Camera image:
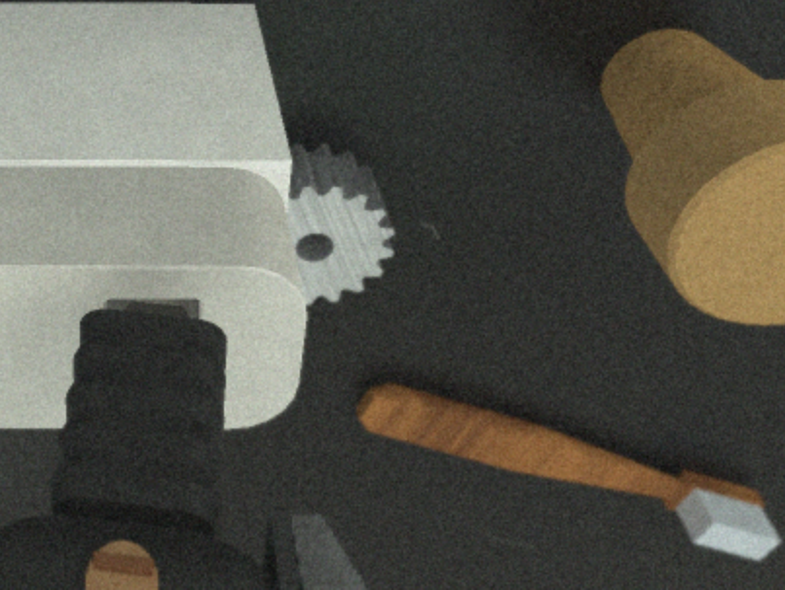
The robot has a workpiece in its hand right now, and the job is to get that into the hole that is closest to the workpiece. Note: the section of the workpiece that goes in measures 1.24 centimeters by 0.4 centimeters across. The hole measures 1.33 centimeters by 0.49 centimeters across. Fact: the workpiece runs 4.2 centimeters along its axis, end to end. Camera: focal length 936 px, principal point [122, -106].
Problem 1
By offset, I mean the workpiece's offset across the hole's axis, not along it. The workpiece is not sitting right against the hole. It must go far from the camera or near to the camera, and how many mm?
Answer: Far from the camera, by 4.7 mm.
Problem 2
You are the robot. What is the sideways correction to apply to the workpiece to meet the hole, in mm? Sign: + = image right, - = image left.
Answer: -0.6 mm
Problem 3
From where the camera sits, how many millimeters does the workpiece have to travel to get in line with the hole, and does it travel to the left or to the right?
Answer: 0.6 mm, to the left
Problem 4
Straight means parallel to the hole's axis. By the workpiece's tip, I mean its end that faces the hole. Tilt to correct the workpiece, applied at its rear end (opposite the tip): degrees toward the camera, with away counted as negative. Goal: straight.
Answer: 3.3°
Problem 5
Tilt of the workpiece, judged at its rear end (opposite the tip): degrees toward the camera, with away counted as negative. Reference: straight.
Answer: -3.3°
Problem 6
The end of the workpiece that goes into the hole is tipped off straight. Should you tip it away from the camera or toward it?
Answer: away
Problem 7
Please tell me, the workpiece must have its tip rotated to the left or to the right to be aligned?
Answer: To the left.
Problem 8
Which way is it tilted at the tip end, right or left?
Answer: right
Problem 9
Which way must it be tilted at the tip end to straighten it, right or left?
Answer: left
